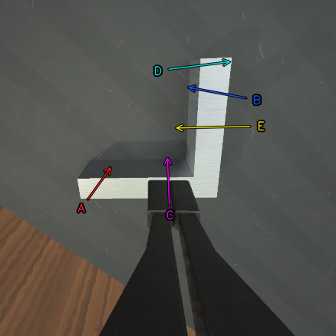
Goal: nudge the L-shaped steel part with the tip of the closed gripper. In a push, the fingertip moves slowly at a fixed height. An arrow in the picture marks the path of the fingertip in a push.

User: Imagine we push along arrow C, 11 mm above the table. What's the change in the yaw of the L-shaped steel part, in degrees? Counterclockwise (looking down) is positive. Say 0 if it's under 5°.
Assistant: 0
